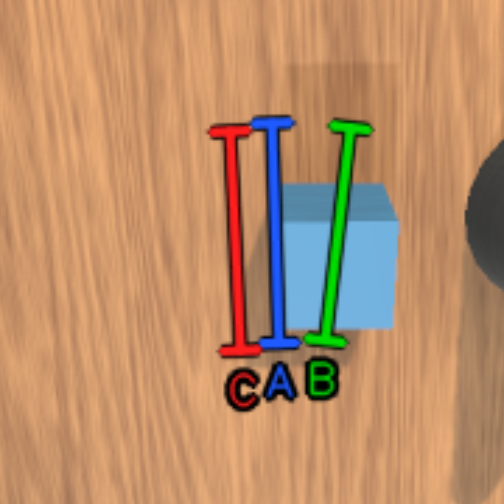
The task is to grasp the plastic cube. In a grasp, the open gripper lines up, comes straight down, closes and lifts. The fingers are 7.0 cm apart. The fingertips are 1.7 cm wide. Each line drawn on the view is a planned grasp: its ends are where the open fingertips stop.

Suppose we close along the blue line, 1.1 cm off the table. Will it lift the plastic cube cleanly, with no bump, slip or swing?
Yes
